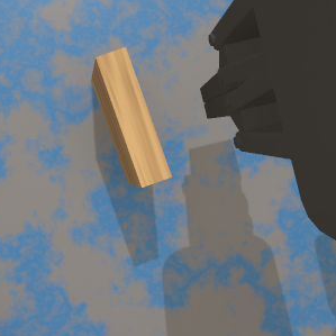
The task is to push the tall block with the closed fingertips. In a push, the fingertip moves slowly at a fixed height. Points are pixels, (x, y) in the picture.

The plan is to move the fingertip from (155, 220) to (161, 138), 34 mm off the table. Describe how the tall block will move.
It slides, and turns counterclockwise by about 15° (seen from above).
